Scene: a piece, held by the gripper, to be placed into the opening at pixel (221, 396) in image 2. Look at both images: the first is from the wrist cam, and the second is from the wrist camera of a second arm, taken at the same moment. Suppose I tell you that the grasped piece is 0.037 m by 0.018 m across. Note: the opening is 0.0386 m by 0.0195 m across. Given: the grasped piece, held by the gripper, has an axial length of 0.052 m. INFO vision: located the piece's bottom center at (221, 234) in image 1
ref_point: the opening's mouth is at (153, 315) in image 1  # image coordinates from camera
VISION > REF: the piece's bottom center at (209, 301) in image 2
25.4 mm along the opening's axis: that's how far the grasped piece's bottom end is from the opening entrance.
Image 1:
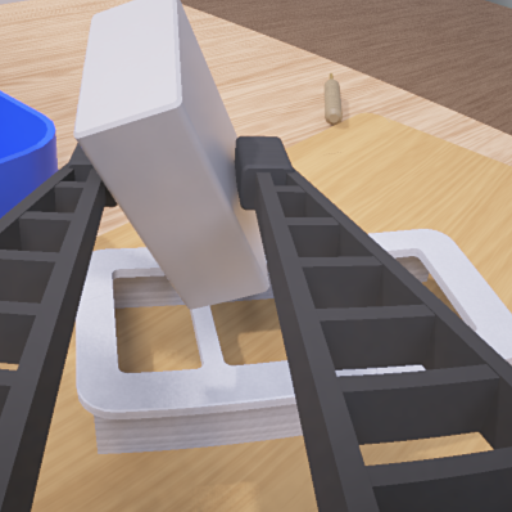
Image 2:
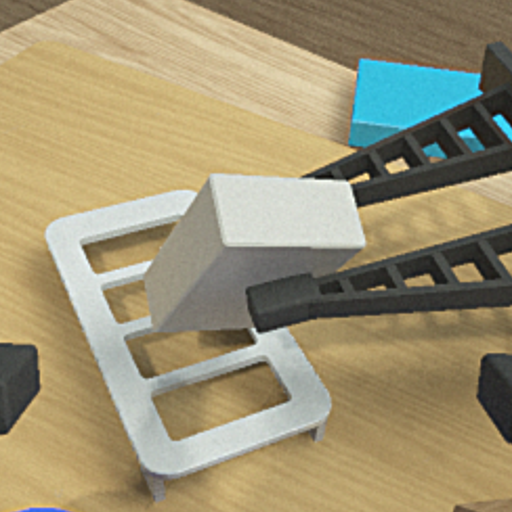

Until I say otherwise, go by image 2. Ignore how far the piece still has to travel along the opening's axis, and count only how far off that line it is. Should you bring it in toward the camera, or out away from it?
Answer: In toward the camera
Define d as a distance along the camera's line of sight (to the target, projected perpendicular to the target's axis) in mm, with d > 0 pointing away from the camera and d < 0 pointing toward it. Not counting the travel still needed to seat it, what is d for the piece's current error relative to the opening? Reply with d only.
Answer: 15
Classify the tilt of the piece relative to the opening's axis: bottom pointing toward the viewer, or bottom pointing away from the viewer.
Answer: away
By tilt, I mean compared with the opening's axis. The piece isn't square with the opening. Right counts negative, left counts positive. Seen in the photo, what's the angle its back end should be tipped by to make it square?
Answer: 21°
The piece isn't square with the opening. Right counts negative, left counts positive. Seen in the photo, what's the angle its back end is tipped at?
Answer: -21°
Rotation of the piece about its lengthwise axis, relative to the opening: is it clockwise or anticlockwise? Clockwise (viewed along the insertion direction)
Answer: clockwise
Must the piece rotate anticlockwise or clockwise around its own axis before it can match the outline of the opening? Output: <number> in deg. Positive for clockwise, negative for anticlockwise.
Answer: -8
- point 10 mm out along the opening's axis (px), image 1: (154, 284)
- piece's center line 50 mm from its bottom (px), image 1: (133, 61)
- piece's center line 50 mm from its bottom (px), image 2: (287, 215)
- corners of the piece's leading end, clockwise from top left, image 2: (144, 275), (260, 273), (272, 325), (154, 331)
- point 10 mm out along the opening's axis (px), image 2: (221, 375)
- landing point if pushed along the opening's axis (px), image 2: (209, 357)
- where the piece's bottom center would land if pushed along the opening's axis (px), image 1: (214, 318)
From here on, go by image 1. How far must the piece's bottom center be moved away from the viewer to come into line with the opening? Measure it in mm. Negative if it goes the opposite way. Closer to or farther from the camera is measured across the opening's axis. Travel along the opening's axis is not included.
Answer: 0
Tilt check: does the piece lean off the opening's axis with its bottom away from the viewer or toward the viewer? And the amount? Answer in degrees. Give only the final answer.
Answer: away, 17°
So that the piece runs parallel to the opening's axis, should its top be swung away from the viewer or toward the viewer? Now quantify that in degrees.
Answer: away, 17°
